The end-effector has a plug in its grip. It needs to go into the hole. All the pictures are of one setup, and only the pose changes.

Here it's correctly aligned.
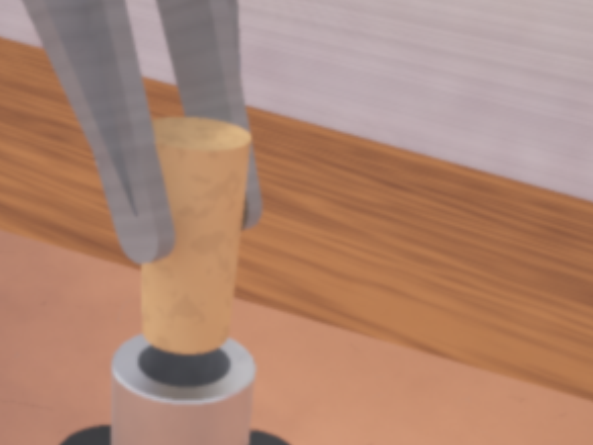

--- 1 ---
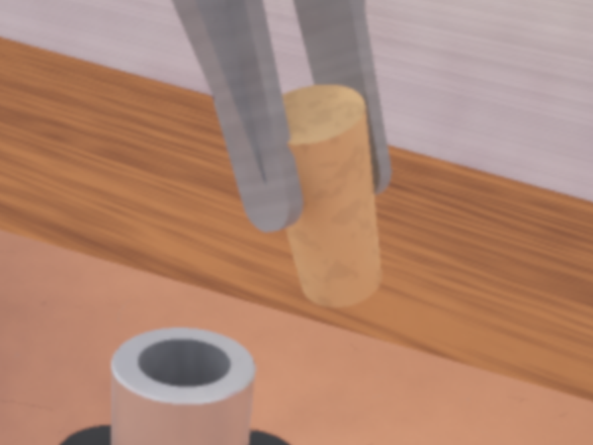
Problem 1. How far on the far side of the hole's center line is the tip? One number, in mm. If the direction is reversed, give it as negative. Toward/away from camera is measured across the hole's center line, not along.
15
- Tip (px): [341, 279]
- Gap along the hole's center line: 14 mm

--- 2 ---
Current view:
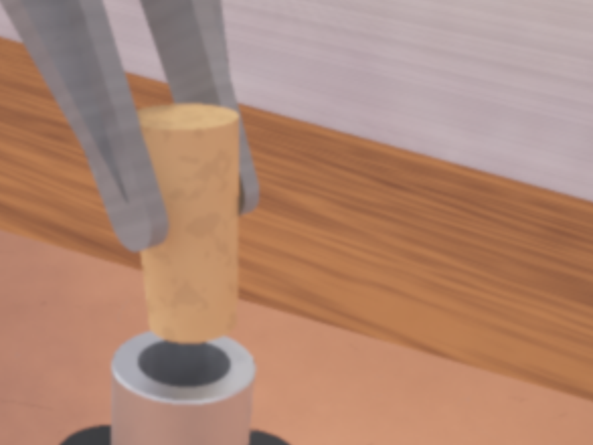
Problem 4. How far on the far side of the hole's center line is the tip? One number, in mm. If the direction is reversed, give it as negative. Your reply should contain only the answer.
-1
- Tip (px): [193, 322]
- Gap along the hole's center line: 9 mm

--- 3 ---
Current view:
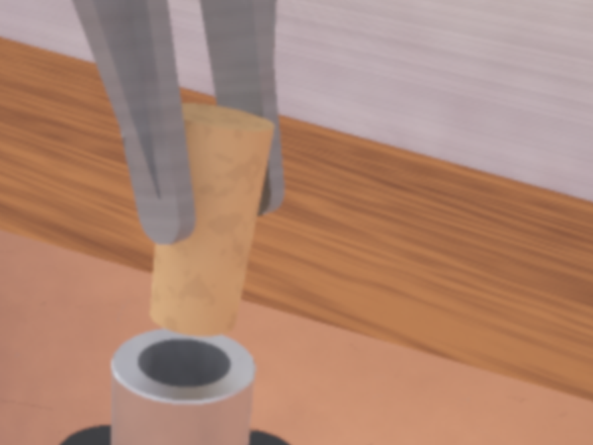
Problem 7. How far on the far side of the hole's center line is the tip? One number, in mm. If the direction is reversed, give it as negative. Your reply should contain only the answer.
2
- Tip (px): [193, 317]
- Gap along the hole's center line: 9 mm

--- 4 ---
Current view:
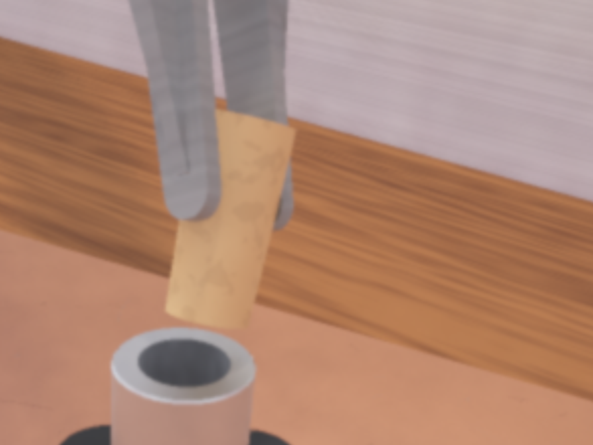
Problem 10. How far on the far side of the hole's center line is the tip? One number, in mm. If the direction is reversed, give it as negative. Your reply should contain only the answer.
4
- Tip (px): [207, 318]
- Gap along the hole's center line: 8 mm

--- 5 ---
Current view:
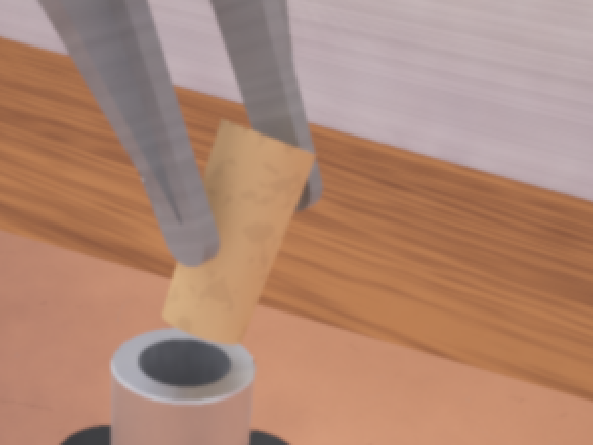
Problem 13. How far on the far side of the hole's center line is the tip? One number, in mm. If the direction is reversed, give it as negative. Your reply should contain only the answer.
4
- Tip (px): [202, 327]
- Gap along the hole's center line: 6 mm
